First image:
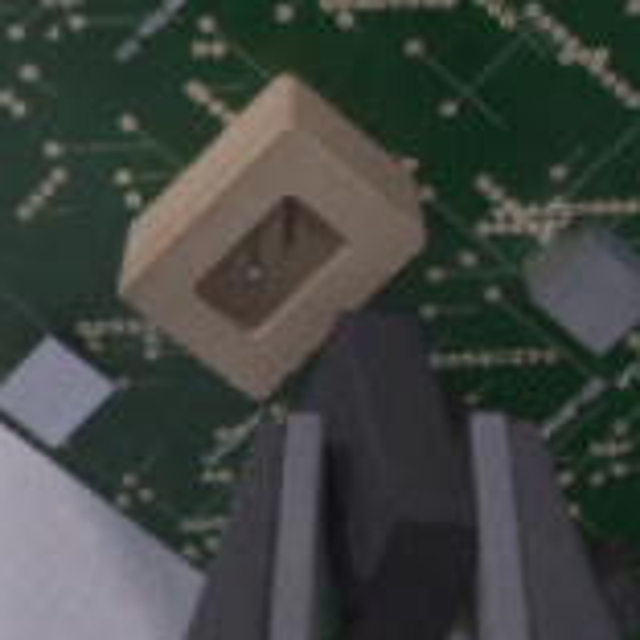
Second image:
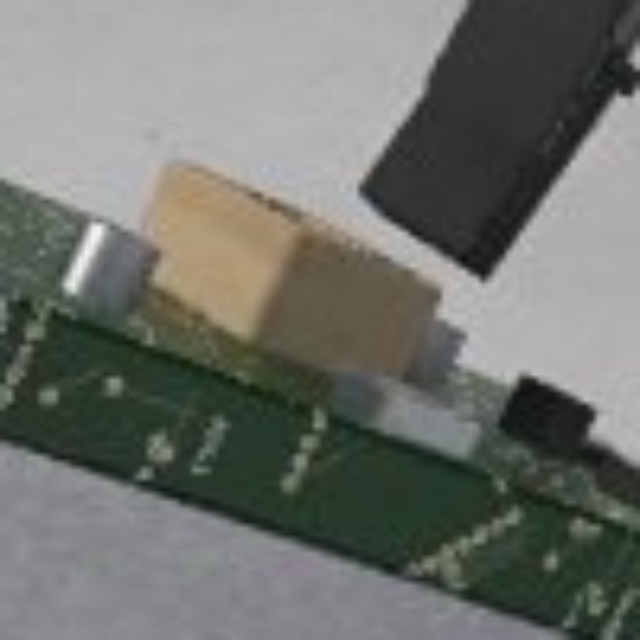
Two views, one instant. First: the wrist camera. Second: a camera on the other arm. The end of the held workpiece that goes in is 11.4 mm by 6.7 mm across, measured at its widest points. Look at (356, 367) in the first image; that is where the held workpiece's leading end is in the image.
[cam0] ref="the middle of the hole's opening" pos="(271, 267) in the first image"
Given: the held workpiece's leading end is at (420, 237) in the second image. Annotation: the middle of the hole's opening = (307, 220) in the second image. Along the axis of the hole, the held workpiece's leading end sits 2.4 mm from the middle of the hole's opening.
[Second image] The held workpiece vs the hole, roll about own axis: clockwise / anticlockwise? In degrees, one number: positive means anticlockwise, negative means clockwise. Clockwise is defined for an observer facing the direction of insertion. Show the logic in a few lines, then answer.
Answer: Across its tip, its midline runs from (366, 202) to (475, 272)
Matched to the hole, that would run from (382, 216) to (460, 259)
So it's rolled about 27° anticlockwise
=> 27
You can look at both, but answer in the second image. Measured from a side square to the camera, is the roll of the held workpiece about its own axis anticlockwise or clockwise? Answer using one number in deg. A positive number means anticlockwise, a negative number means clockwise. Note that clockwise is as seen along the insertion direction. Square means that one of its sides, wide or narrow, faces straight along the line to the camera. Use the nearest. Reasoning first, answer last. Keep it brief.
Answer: Across its tip, its midline runs from (366, 202) to (475, 272)
Square to the camera, that would run from (361, 196) to (479, 278)
So it's rolled about 25° clockwise
=> -25
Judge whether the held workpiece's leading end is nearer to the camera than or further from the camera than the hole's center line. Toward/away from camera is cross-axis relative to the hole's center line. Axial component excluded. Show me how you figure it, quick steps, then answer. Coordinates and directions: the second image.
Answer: The second image: tip at (420, 237), hole at (307, 220)
The first image: tip at (356, 367), hole at (271, 267)
Let g be the gap along the axis, d the offset away from the second image's camera, and s the offset to the right in the second image
s ≈ 8.6 mm
In the second image it looks 2.6 mm out along the axis: 1.0 g + 0.05 d = 2.6
In the first image it looks 6.9 mm across the axis (right is positive): 0.98 d + 0.2 s = 6.9
Solving: g = 2.3 mm, d = 5.3 mm
=> further
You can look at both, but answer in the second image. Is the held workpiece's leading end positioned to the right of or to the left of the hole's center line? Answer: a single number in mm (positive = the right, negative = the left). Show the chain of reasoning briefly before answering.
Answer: Tip at (420, 237), hole at (307, 220)
Gap along the axis ≈ 2.4 mm
Pushed straight in, it lands at (407, 264)
Its miss has a component of 109.7 px to the right
Scale that way ≈ 12.73 px/mm
Offset = 109.7 / 12.73 = 8.6 mm
=> 8.6
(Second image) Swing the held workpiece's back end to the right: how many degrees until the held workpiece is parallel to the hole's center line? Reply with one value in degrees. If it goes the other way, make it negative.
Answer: -10
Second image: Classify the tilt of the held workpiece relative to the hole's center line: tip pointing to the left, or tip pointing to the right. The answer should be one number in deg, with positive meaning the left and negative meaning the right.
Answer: 10
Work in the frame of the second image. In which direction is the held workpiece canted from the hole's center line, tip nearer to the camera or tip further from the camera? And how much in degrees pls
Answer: nearer, 7 degrees
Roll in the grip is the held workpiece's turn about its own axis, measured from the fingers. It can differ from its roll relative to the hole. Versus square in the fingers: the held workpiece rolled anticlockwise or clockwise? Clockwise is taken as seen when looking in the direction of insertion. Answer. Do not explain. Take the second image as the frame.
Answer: clockwise
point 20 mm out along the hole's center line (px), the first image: (268, 435)
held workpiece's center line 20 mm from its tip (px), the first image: (414, 586)
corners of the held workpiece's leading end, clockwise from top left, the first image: (337, 305), (417, 315), (375, 426), (296, 419)
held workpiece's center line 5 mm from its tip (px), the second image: (456, 186)
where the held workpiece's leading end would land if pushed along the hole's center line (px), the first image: (355, 349)
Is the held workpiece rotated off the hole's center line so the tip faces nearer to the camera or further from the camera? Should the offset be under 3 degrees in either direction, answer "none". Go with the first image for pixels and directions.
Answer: nearer
